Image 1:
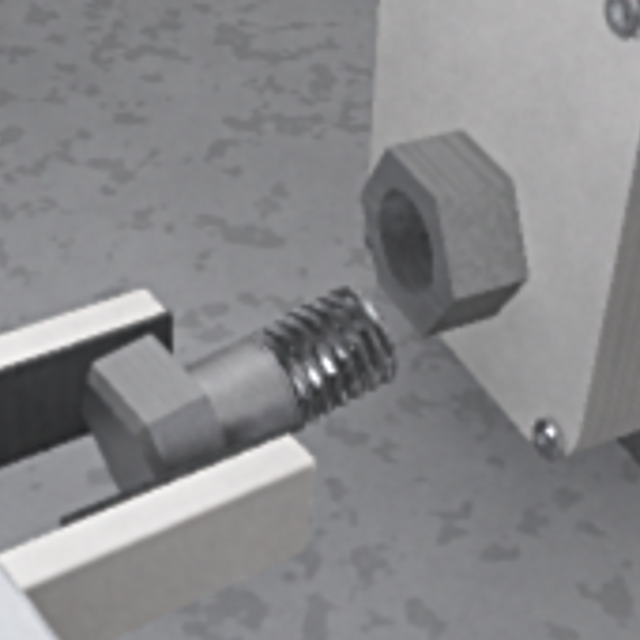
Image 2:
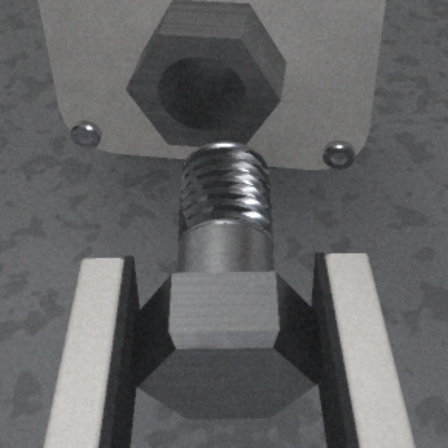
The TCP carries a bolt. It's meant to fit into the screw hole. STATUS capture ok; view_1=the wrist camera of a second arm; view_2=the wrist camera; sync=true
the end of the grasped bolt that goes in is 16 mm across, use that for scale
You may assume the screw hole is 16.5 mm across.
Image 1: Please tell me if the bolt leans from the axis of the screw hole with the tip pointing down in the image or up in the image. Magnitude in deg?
up, 11 degrees

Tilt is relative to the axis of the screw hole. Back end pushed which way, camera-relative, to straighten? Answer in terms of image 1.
Away from the camera.

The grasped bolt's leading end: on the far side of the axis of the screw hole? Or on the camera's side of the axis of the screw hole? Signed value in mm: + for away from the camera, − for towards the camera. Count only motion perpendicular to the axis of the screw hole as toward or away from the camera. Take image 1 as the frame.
+3

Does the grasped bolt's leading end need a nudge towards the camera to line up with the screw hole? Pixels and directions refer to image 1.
yes
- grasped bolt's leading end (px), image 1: (367, 332)
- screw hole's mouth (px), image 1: (405, 244)
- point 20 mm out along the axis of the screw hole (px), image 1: (280, 277)
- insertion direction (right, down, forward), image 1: [0.87, -0.27, 0.41]
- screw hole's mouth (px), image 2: (202, 95)
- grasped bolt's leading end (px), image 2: (225, 169)
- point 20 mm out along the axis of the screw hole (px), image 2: (180, 167)
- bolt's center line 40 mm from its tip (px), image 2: (226, 383)
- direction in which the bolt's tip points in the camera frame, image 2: [0.00, -0.69, 0.72]
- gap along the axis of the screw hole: 8 mm
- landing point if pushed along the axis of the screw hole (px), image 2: (231, 139)
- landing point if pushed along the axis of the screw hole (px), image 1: (418, 317)
